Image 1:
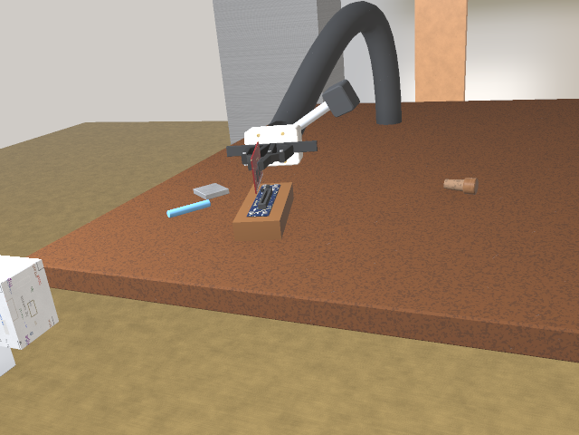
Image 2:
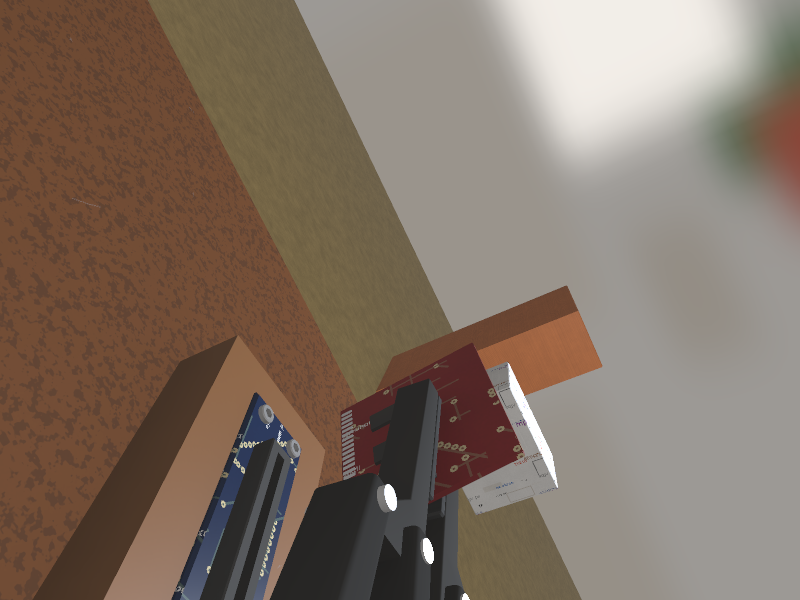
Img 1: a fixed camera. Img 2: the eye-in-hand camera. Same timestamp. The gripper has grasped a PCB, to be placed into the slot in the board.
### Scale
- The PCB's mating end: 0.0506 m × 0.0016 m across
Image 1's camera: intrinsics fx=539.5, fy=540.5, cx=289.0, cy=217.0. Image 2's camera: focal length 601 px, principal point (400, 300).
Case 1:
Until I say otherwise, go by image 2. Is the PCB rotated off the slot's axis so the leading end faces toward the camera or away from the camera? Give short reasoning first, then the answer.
If it were straight, the PCB would be seen about 65° from end-on
It's seen about 72° from end-on
Its tail end leans 72 - 65 = 7° away from the camera, so its leading end points toward the camera
Answer: toward
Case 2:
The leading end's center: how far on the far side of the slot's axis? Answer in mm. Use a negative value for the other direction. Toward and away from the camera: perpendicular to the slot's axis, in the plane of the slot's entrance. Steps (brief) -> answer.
Image 2: leading end at (343, 468), slot at (259, 530)
Image 1: leading end at (259, 184), slot at (265, 195)
Let g be the gap along the axis, d the offset away from image 2's camera, and s the offset downward in image 2
s ≈ -7.5 mm
In image 2 it looks 24.3 mm out along the axis: 0.83 g + 0.56 d + 0.02 s = 24.3
In image 1 it looks 14.9 mm out along the axis: 0.95 g - 0.2 d + 0.25 s = 14.9
Solving: g = 20.5 mm, d = 13.3 mm
Answer: +13.3
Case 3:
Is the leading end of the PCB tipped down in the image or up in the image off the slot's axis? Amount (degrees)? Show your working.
Leading end at (343, 468)
30 mm back along its center line: (443, 417)
If it were straight, that would be at (445, 430)
The difference has a component of 14.3 px up in the image
At about 4.0 px/mm, that's 14.3 / 4.0 = 3.6 mm
Its tail end leans asin(3.6 / 30) = 7° that way, so its leading end points down in the image
Answer: down, 7 degrees
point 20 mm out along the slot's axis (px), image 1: (263, 180)
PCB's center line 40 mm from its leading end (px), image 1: (255, 153)
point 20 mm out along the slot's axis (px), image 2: (327, 506)
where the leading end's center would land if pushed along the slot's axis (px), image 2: (278, 492)
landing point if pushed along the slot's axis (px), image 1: (261, 199)
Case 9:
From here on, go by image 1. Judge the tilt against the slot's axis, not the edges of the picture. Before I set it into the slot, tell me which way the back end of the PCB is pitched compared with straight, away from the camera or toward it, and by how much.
Toward the camera by 10°
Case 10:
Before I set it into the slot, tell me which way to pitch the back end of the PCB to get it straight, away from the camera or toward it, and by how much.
Away from the camera by 10°
